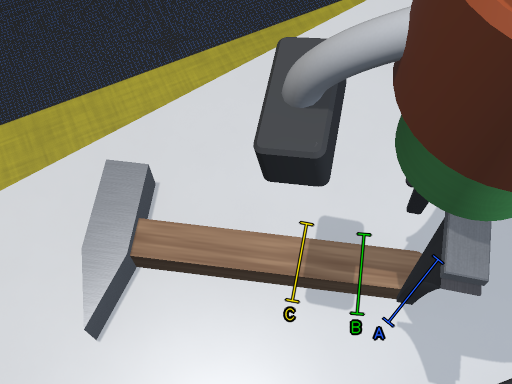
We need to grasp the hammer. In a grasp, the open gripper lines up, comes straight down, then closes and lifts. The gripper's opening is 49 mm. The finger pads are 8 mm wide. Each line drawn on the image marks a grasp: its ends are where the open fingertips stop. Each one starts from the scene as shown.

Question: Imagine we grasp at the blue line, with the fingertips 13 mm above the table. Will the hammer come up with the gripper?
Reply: No.

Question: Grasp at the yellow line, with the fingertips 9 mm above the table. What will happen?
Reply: It swings in the fingers, since they grip too far from its center of mass.
